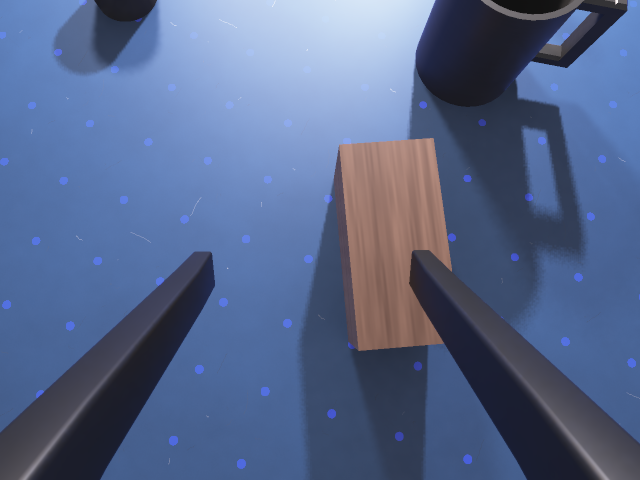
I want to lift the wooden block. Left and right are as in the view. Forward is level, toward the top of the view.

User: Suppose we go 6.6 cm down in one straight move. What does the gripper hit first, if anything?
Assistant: The wooden block
